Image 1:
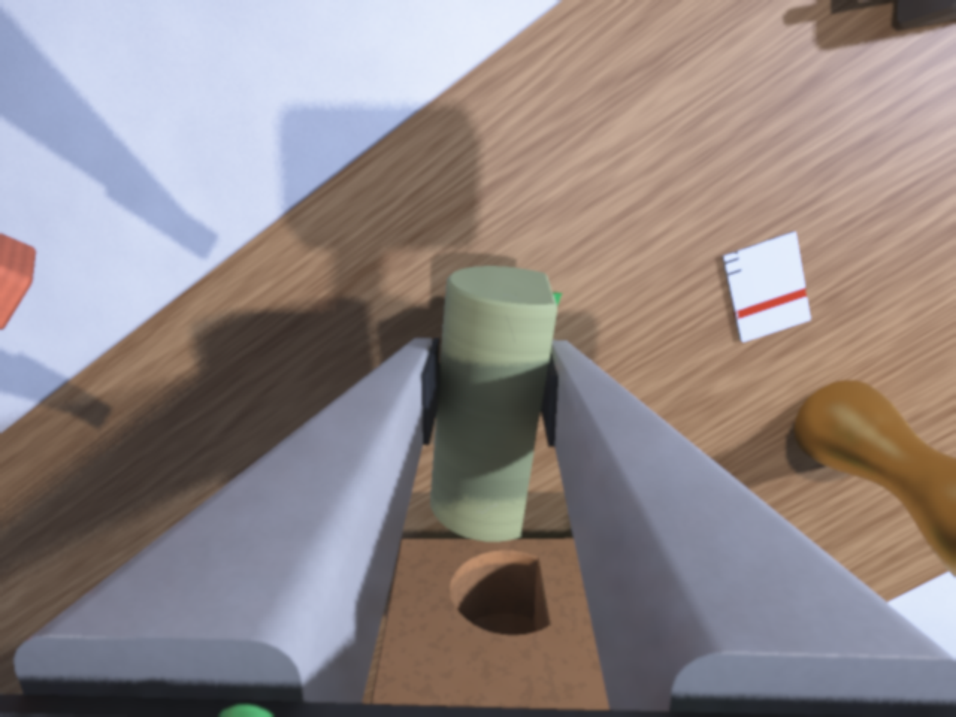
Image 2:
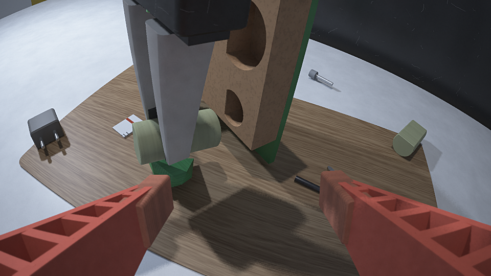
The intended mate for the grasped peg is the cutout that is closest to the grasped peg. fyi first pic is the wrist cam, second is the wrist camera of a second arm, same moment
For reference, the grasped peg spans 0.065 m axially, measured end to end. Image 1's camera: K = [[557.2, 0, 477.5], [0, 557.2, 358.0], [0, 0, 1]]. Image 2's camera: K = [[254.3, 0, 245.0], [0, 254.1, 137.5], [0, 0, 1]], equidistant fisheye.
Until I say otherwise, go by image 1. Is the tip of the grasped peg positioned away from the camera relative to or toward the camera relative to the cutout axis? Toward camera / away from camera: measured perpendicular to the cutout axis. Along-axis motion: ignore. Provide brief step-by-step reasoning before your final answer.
Image 1: tip at [486, 503], cutout at [509, 588]
Image 2: tip at [212, 127], cutout at [231, 108]
Let g be the gap along the axis, d the offset away from image 1's camera, and s the offset to the right in image 1
s ≈ -7.1 mm
In image 1 it looks 22.2 mm out along the axis: 0.76 g + 0.65 d + 0.02 s = 22.2
In image 2 it looks 10.3 mm across the axis (down is positive): 0.69 d - 0.72 s = 10.3
Solving: g = 23.0 mm, d = 7.5 mm
=> Away
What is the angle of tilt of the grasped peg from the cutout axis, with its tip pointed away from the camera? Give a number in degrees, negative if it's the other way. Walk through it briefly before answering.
Tip at [486, 503]
50 mm back along its center line: [506, 342]
If it were straight, that would be at [488, 336]
The difference has a component of 5.0 px toward the camera
At about 1.12 px/mm, that's 5.0 / 1.12 = 4.5 mm
Its back end leans asin(4.5 / 50) = 5° that way, so its tip points away from the camera
=> 5
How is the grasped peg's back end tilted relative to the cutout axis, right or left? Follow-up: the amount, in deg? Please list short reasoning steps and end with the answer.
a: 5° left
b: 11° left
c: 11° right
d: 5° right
Tip at [486, 503]
50 mm back along its center line: [506, 342]
If it were straight, that would be at [488, 336]
The difference has a component of 18.6 px right
At about 3.93 px/mm, that's 18.6 / 3.93 = 4.7 mm
Its back end leans asin(4.7 / 50) = 5° that way, so its tip points left
=> d
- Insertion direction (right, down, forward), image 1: [-0.01, 0.95, 0.32]
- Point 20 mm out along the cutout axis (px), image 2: [212, 114]
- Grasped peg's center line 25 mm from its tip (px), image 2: [184, 133]
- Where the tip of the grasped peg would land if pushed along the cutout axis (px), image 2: [235, 119]
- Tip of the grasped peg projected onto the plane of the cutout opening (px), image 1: [485, 570]
